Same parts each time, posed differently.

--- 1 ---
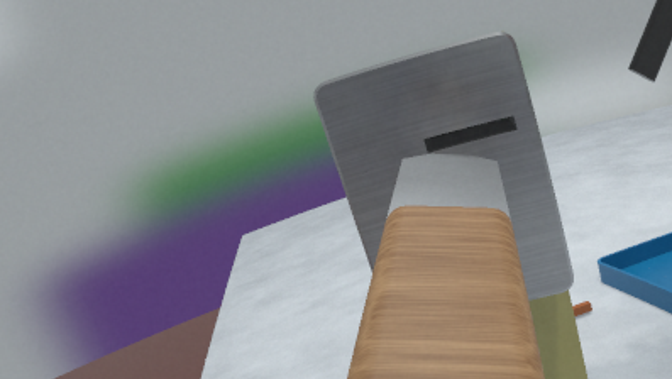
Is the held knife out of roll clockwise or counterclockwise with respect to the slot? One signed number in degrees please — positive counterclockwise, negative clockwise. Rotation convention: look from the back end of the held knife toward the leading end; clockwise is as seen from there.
-17

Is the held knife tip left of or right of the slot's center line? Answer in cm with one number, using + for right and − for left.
-0.57

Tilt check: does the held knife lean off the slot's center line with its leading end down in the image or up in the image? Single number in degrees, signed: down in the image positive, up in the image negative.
-6

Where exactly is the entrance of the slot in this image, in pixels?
[470, 134]

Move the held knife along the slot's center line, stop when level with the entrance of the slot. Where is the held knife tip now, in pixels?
[450, 146]

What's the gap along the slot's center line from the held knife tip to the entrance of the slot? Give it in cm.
Unclear from nearly end-on: roughly 0.90 to 3.10 cm. A side view would help.

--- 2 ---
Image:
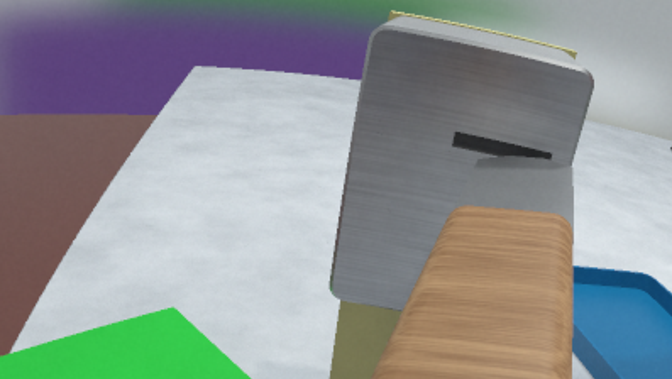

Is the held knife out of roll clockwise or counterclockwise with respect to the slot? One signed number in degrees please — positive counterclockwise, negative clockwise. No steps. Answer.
10

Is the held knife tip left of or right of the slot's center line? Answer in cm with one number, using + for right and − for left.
0.64

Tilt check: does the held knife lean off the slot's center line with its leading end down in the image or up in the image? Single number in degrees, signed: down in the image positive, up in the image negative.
0

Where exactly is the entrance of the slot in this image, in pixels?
[502, 149]

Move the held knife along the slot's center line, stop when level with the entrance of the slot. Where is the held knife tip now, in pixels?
[525, 153]

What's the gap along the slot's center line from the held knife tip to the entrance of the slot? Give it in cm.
Unclear from nearly end-on: roughly 0.00 to 1.60 cm. A side view would help.

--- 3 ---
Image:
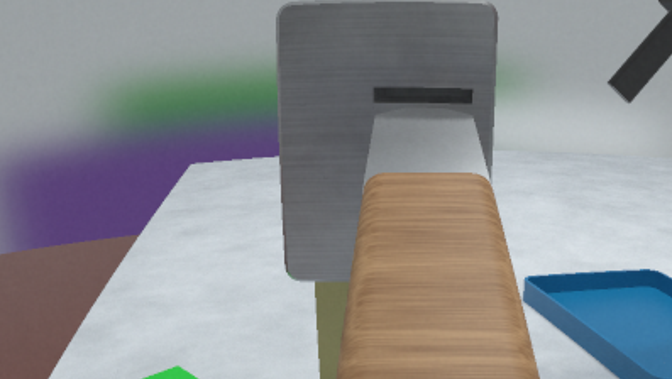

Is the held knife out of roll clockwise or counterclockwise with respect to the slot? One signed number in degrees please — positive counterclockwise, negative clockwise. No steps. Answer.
0

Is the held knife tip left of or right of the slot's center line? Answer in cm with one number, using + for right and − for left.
0.07

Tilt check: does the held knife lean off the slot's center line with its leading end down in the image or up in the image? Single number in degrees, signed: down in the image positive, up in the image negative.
-11

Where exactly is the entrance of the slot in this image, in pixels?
[422, 95]

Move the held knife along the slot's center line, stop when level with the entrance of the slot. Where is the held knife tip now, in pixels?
[425, 106]

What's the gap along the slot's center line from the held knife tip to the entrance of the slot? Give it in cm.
Unclear from nearly end-on: roughly 0.20 to 2.30 cm. A side view would help.
